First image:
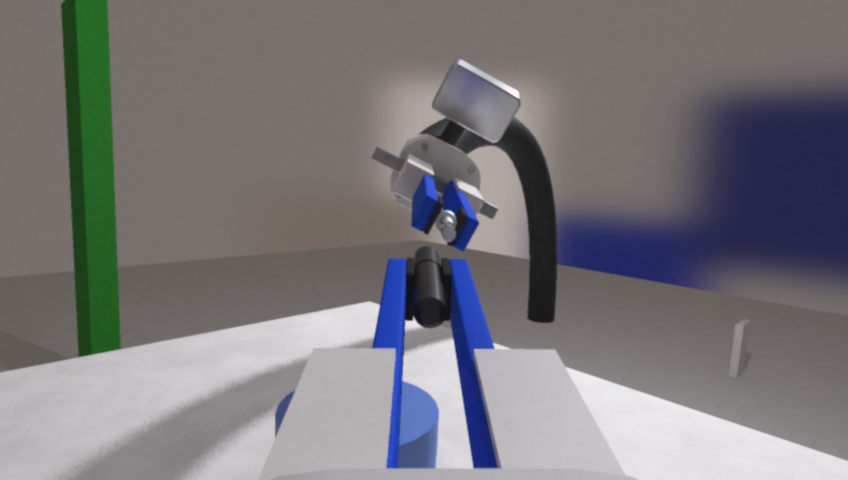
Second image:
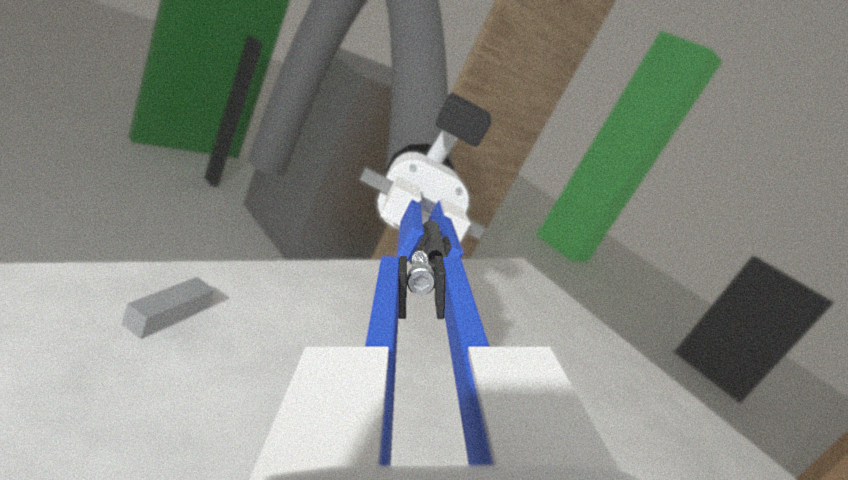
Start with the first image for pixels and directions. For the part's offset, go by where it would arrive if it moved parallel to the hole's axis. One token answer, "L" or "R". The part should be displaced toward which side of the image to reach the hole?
L
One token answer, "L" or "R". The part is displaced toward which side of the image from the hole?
R
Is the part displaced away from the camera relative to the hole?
No
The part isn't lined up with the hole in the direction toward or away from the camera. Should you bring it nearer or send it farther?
Farther
